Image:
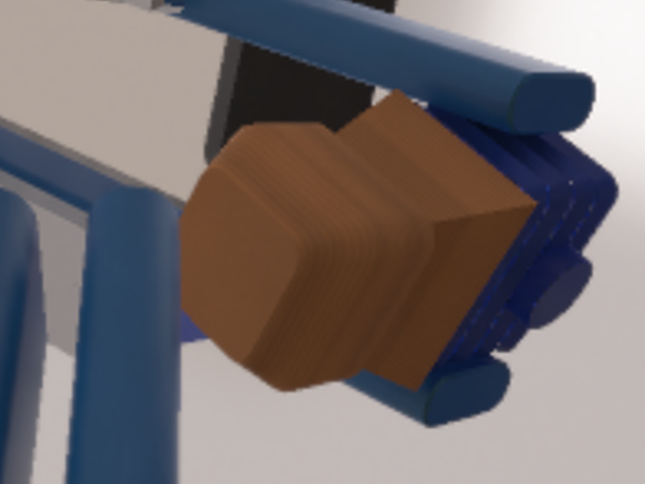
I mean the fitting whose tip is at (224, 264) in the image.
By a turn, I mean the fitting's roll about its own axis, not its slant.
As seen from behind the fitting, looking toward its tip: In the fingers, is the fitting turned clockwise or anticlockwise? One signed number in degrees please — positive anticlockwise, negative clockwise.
18
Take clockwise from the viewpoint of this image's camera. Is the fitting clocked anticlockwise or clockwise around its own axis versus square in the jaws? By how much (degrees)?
clockwise, 18°
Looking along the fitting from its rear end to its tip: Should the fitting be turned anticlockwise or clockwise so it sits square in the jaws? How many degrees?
clockwise, 18°
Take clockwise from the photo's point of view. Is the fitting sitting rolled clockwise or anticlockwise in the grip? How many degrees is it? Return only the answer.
clockwise, 18°
